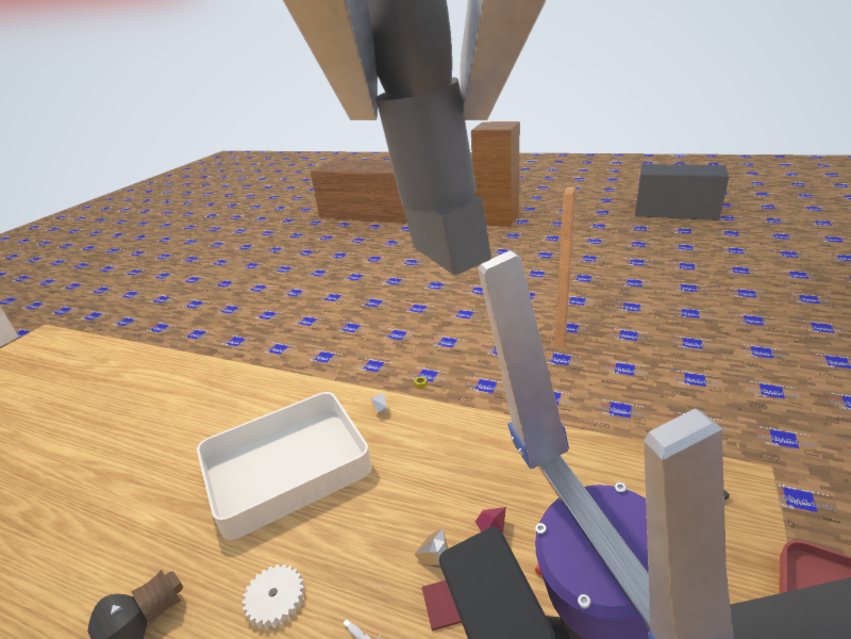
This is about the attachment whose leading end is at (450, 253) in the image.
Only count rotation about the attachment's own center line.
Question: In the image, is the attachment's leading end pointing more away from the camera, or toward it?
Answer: away

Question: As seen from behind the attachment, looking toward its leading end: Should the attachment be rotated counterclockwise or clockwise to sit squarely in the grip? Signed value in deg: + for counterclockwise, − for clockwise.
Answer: -27
